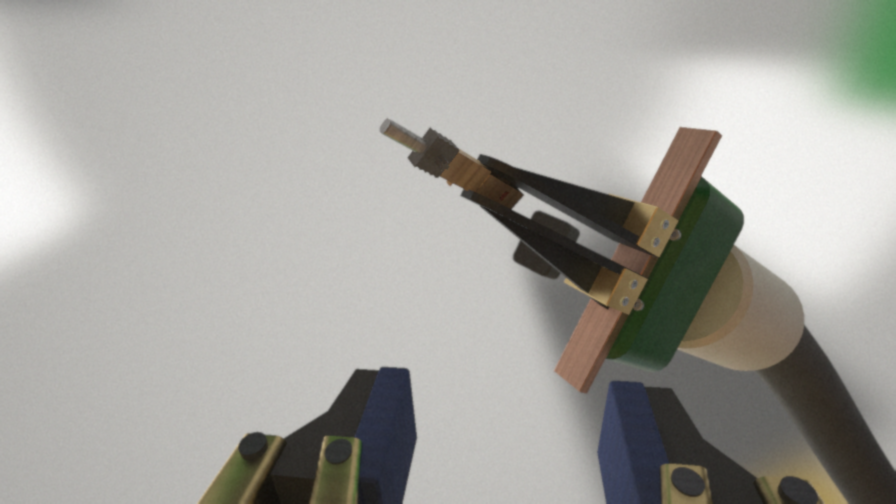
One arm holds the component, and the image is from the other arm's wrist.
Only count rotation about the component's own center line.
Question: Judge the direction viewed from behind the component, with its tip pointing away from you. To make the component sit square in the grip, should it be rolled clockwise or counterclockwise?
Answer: Clockwise
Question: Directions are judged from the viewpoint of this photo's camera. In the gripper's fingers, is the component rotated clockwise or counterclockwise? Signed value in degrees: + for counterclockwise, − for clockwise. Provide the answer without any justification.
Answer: -20
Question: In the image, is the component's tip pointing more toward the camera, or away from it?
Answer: Toward
